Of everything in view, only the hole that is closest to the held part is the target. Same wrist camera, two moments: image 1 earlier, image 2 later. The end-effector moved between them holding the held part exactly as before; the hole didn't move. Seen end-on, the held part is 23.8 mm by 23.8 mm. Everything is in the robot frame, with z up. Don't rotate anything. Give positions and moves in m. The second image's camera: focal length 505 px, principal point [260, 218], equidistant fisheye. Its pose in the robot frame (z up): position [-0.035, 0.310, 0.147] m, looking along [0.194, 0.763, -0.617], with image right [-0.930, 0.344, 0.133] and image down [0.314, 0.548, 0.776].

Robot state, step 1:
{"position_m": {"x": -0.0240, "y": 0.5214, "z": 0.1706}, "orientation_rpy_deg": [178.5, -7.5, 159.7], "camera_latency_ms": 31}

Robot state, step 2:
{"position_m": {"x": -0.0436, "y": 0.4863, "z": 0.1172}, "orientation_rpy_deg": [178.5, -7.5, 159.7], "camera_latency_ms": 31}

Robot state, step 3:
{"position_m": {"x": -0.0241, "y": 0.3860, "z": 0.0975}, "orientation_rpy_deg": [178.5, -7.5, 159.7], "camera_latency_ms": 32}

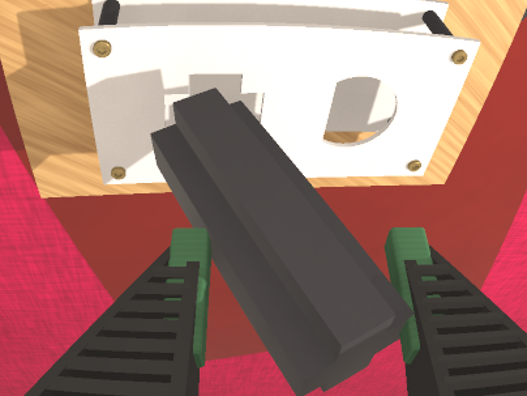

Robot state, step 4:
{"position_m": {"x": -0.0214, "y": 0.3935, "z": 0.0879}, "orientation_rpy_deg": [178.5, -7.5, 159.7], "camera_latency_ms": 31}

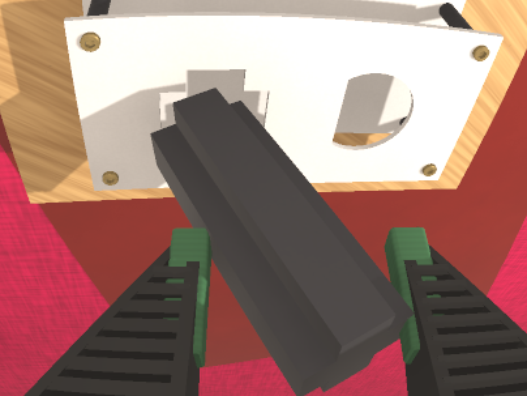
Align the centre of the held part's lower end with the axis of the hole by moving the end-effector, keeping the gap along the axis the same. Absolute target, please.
{"x": -0.0255, "y": 0.3946, "z": 0.0879}
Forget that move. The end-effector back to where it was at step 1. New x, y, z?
{"x": -0.0240, "y": 0.5214, "z": 0.1706}
